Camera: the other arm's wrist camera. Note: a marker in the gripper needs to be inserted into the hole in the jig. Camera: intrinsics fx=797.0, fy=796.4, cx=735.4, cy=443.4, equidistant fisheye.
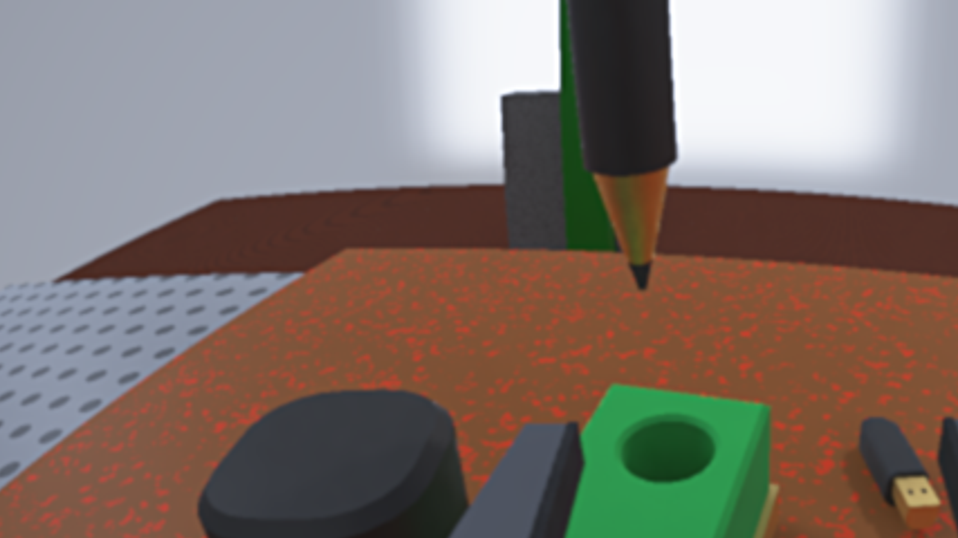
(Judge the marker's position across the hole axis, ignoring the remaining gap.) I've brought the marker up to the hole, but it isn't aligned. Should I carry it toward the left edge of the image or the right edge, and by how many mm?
The right edge, 1.7 mm
